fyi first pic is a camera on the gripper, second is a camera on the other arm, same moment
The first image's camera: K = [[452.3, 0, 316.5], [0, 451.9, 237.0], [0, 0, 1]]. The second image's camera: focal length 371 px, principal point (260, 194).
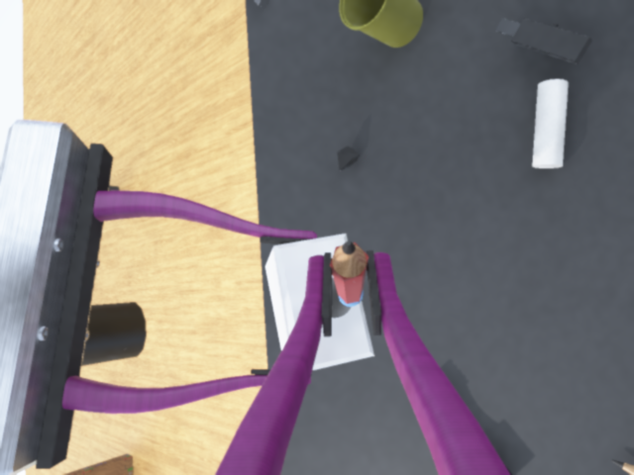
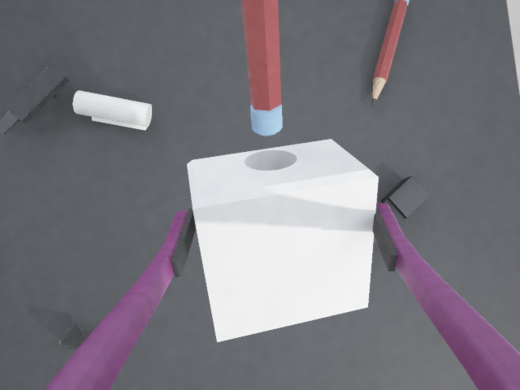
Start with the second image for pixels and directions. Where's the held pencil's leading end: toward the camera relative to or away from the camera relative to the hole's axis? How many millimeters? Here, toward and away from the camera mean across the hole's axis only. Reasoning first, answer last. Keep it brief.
The second image: leading end at (267, 129), hole at (270, 159)
The first image: leading end at (350, 294), hole at (333, 297)
Let g be the gap along the axis, d the offset away from the second image's camera, and s the offset to the right in the second image
s ≈ -0.4 mm
In the second image it looks 9.9 mm out along the axis: 0.93 g + 0.38 d = 9.9
In the first image it looks 6.7 mm out along the axis: 0.24 g + 0.86 d - 0.45 s = 6.7
Solving: g = 8.5 mm, d = 5.2 mm
Answer: Away, 5.2 mm
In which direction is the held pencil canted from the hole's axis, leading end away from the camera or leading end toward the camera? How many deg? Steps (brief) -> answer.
If it were straight, the held pencil would be seen about 72° from end-on
It's seen about 58° from end-on
Its back end leans 72 - 58 = 14° toward the camera, so its leading end points away from the camera
Answer: Away, 14 degrees
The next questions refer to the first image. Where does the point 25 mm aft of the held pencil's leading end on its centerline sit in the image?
(350, 286)
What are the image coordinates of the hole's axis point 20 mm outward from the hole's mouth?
(344, 291)
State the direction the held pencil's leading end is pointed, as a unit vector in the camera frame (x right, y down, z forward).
[0.08, 0.24, 0.97]
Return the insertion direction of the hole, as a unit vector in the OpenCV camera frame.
[-0.18, 0.24, 0.96]
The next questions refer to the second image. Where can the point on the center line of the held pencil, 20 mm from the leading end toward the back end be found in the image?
(263, 69)
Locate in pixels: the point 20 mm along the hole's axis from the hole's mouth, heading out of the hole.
(266, 97)
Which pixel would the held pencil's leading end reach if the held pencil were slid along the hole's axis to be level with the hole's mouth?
(269, 153)
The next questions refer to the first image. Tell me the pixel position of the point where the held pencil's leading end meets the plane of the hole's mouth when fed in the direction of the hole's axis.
(345, 296)
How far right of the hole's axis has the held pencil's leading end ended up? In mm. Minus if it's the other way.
5.2
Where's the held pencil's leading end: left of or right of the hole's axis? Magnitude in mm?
Right, 5.2 mm
